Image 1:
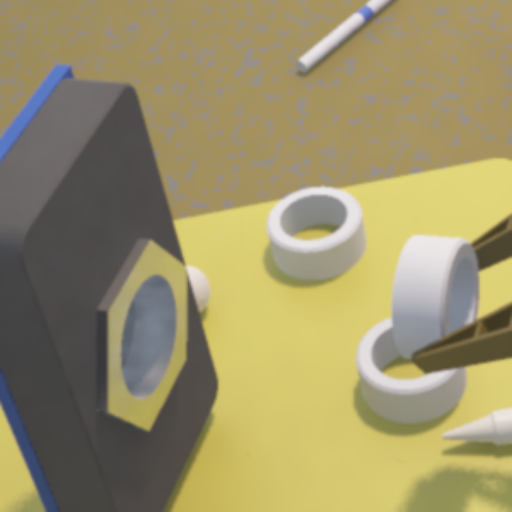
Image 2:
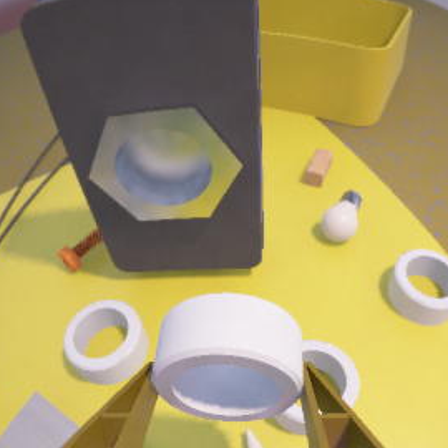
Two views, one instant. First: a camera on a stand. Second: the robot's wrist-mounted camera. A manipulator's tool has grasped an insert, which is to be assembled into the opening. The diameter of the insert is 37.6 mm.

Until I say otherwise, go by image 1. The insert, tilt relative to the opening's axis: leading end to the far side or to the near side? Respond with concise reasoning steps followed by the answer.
Leading end at (412, 296)
10 mm back along its center line: (443, 299)
If it were straight, that would be at (444, 300)
The difference has a component of 0.5 px to the near side
At about 0.8 px/mm, that's 0.5 / 0.8 = 0.6 mm
Its tail end leans asin(0.6 / 10) = 3° that way, so its leading end points to the far side
=> far side

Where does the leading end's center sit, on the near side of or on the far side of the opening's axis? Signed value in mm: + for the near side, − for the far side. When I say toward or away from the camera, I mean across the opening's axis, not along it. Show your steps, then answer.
Image 1: leading end at (412, 296), opening at (149, 336)
Image 2: leading end at (230, 339), opening at (162, 169)
Let g be the gap along the axis, d the offset away from image 1's camera, and s the offset downward in image 1
s ≈ -22.0 mm
In image 1 it looks 77.0 mm out along the axis: 0.91 g + 0.42 d + 0.01 s = 77.0
In image 2 it looks 27.5 mm across the axis (right is positive): 0.9 d - 0.44 s = 27.5
Solving: g = 75.7 mm, d = 19.8 mm
=> -19.8
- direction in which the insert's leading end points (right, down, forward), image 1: [-0.93, -0.04, 0.36]
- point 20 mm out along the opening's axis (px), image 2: (153, 203)
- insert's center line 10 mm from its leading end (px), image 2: (227, 371)
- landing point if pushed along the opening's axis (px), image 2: (240, 166)
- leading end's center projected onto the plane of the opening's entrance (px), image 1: (186, 269)
